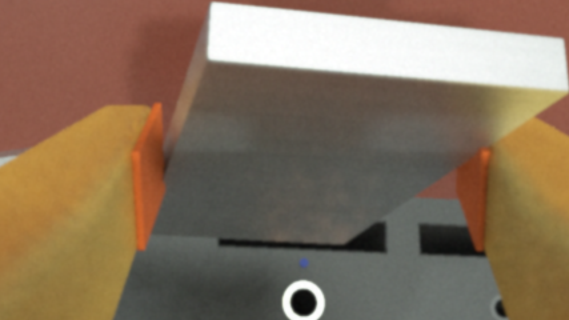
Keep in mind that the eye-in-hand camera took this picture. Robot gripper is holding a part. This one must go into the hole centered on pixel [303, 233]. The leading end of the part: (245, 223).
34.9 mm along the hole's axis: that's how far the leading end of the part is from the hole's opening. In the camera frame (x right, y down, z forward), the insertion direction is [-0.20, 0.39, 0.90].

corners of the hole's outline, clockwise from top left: (220, 214), (385, 222), (385, 252), (218, 245)
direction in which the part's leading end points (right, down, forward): [-0.23, 0.37, 0.90]
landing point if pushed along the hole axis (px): (223, 256)
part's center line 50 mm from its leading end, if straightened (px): (295, 147)

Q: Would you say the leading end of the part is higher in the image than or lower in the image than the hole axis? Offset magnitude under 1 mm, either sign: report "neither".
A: lower

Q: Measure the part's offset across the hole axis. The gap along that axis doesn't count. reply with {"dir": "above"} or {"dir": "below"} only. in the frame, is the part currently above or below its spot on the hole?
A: {"dir": "below"}

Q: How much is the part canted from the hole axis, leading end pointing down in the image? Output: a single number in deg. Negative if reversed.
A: -1

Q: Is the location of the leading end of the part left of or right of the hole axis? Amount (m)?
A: left, 0.0182 m

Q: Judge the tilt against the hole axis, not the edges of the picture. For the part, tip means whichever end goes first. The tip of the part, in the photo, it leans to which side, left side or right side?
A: left

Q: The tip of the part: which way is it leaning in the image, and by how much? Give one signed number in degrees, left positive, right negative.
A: 2°
